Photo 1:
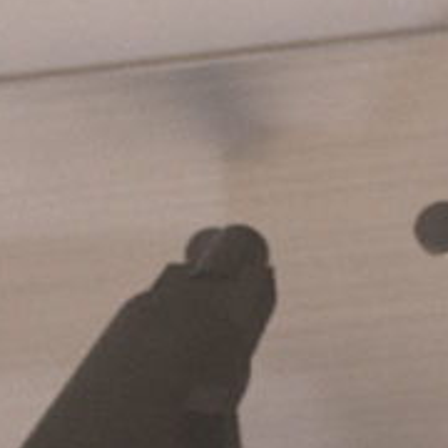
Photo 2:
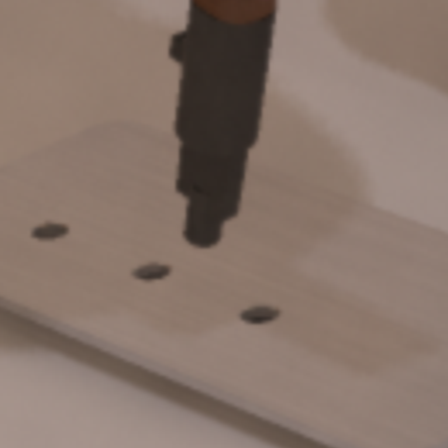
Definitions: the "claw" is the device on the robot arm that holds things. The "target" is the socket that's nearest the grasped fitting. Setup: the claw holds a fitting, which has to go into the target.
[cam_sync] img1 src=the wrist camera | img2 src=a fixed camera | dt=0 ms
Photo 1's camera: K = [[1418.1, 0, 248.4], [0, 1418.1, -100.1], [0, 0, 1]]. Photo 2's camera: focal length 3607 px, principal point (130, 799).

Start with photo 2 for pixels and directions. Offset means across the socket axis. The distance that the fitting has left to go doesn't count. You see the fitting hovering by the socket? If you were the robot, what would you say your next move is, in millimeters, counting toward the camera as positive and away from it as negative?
-1.7 mm
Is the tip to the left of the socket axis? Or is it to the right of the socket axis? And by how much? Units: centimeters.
0.70 cm left
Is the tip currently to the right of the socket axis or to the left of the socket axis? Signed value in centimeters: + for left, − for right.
+0.70
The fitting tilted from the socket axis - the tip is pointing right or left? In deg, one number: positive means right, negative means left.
-10
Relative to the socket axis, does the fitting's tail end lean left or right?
Right
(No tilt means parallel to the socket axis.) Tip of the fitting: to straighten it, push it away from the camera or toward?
Toward
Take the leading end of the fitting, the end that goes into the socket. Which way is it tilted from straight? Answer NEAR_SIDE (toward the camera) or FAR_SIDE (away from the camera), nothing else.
FAR_SIDE
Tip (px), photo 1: (241, 250)
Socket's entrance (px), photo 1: (214, 254)
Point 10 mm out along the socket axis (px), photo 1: (211, 306)
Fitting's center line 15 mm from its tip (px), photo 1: (187, 341)
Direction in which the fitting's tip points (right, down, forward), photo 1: [0.27, -0.22, 0.94]
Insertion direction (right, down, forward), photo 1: [0.00, -0.21, 0.98]
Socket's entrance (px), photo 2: (259, 314)
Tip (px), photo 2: (202, 236)
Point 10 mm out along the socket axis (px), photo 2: (255, 246)
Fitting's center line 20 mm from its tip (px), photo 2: (218, 112)
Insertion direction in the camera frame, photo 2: [0.08, 0.83, 0.55]
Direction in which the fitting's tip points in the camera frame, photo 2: [-0.10, 0.70, 0.71]
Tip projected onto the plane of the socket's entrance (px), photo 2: (208, 323)
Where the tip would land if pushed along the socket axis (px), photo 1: (242, 188)
